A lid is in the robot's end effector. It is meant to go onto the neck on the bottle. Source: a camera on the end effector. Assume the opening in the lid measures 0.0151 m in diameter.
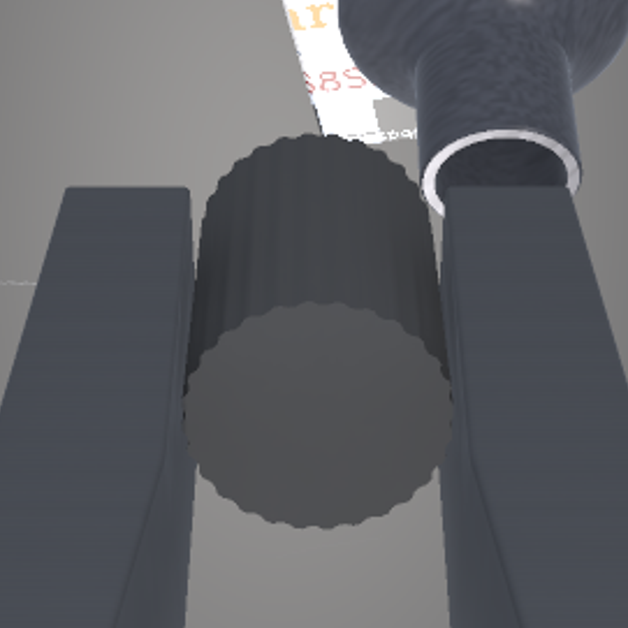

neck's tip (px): (501, 181)
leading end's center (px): (316, 236)
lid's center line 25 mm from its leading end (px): (318, 406)
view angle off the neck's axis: 50 deg
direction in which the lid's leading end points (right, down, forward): [-0.01, -0.44, 0.90]
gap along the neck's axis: 7.5 mm
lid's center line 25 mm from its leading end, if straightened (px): (316, 498)
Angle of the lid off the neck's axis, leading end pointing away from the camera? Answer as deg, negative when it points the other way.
23
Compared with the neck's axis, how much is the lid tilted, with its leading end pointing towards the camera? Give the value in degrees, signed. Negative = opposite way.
-23
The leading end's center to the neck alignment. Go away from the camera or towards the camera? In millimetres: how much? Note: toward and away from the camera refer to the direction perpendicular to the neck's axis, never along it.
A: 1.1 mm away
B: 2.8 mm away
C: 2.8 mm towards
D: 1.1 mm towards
B
